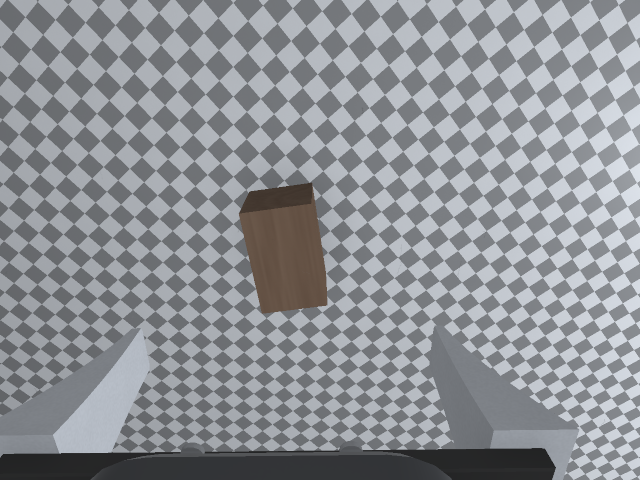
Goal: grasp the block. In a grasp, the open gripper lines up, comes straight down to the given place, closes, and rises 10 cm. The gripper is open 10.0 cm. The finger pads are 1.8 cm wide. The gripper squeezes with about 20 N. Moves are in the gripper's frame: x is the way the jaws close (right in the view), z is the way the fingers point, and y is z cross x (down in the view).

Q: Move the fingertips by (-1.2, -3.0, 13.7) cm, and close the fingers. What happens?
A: The fingers miss it, and close on air.
